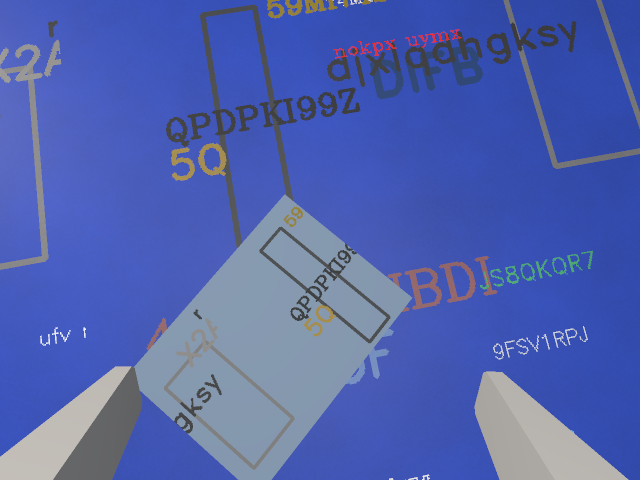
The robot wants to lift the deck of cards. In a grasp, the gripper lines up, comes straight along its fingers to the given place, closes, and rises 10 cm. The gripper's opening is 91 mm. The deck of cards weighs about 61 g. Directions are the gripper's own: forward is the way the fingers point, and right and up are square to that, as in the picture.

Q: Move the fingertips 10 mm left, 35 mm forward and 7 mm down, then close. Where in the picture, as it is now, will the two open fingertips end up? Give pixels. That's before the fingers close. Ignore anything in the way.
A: [151, 324] and [410, 328]

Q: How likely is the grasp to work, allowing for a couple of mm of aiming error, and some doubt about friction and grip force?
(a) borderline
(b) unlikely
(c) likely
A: b

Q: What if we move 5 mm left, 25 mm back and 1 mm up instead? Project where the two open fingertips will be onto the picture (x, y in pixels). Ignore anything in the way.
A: [62, 473] and [498, 478]

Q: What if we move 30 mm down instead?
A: [155, 461] and [459, 464]

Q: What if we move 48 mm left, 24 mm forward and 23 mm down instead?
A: [36, 381] and [302, 384]

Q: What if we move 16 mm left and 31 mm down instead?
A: [101, 462] and [405, 465]

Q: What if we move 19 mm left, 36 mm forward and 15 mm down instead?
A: [132, 340] and [383, 344]

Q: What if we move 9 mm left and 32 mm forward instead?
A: [150, 314] and [418, 318]

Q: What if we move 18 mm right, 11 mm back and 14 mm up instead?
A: [189, 375] and [586, 380]
